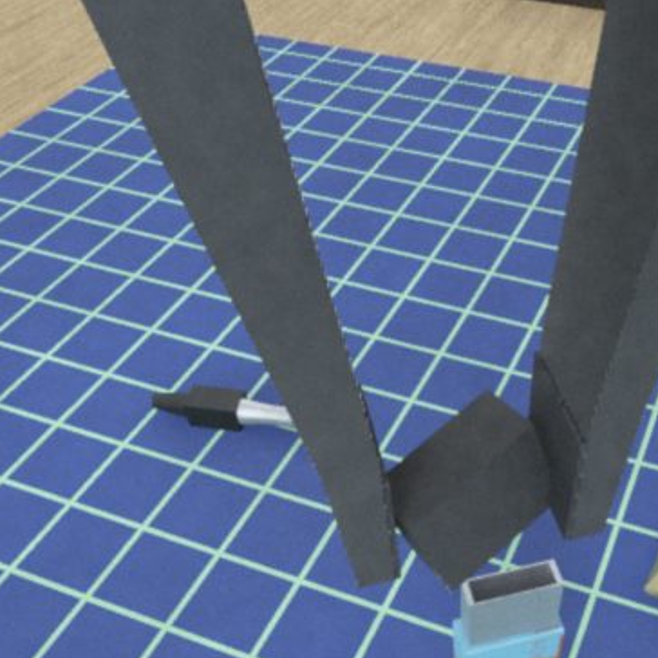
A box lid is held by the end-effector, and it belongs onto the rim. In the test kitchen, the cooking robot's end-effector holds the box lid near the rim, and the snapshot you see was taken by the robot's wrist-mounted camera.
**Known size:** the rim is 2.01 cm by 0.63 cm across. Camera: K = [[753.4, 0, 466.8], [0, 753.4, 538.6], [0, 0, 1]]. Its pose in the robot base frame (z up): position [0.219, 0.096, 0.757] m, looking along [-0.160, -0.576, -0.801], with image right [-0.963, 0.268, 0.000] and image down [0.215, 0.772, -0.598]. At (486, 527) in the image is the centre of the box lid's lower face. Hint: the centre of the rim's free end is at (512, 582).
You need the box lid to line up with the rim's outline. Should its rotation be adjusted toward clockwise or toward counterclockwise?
It should be adjusted toward clockwise.
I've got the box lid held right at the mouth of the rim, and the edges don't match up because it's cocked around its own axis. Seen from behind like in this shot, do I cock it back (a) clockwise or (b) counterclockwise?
a
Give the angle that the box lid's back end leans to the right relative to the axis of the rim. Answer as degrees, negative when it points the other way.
-16
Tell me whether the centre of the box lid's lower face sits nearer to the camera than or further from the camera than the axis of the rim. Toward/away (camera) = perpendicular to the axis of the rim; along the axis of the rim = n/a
nearer
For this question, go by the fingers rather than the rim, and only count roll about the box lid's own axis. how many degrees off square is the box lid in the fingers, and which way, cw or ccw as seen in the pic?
22° ccw
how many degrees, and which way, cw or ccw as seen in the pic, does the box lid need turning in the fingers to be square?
22° cw
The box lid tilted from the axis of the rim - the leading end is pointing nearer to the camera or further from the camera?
further
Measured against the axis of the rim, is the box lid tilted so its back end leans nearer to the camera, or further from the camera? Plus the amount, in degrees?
8° nearer
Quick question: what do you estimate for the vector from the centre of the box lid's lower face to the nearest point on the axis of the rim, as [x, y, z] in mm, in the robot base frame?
[-5.7, 0.5, 0.0]
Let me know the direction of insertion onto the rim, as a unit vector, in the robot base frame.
[0.00, 0.00, -1.00]
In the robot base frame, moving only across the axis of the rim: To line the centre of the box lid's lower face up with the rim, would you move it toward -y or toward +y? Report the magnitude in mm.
0.5 mm +y
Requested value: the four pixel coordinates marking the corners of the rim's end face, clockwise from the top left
(460, 581), (553, 559), (563, 583), (468, 606)
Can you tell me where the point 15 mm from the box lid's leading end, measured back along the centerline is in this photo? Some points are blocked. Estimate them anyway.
(463, 482)
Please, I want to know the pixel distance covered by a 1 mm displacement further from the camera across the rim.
4.1
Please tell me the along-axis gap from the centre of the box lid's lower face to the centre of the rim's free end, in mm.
19.7
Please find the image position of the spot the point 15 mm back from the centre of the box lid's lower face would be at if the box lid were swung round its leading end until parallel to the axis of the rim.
(488, 472)
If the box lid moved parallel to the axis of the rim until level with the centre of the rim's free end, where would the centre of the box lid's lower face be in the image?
(484, 586)
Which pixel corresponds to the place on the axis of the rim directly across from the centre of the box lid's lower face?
(517, 523)
